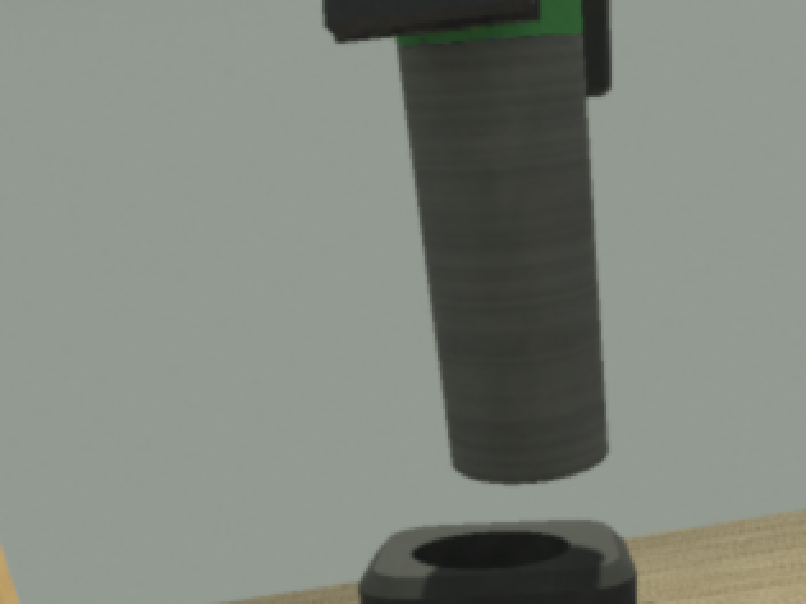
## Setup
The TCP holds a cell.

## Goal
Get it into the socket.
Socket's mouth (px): [491, 548]
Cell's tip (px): [530, 457]
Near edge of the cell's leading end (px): [534, 485]
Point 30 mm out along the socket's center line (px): [477, 322]
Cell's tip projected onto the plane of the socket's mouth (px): [535, 546]
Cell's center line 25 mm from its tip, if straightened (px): [520, 261]

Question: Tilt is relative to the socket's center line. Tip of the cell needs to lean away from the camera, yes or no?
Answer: No

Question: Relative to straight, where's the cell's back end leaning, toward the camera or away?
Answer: It's leaning toward the camera.
